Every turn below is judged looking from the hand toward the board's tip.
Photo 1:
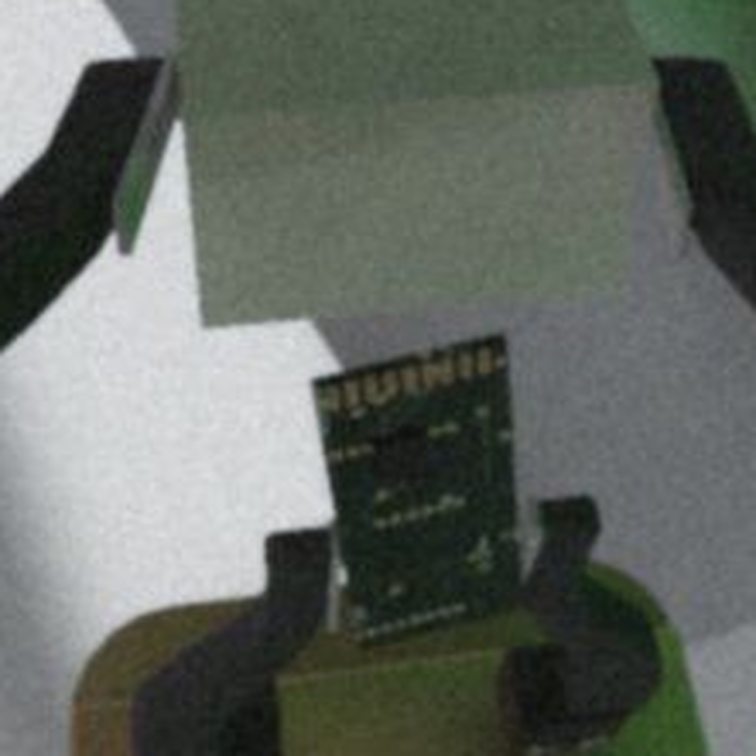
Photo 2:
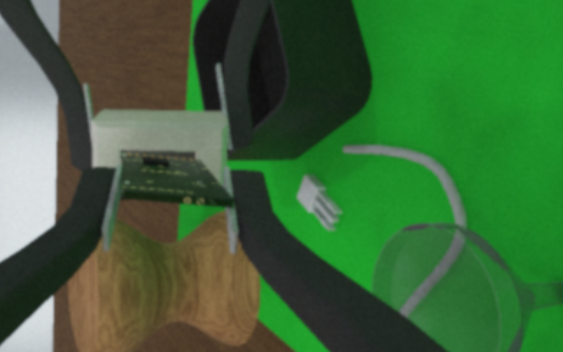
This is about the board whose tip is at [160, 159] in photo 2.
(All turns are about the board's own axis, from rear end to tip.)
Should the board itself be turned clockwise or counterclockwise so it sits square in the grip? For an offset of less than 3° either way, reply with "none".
Counterclockwise
